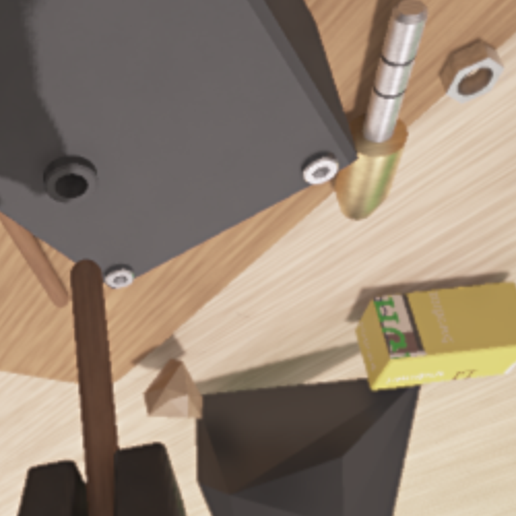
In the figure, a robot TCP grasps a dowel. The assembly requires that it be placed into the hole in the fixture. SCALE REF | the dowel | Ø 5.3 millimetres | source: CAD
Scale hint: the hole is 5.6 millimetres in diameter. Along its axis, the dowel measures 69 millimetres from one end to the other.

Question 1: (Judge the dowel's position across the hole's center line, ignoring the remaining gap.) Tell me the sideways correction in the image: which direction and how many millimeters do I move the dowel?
Left, 0.8 mm

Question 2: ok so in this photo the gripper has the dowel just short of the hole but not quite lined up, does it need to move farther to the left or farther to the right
farther to the left

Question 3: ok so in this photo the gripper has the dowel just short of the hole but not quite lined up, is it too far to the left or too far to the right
too far to the right

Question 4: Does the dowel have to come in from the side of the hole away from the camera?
Yes

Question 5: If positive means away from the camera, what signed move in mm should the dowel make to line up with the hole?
-3.5 mm

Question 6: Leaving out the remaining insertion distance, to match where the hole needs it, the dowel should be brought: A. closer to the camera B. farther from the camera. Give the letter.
A
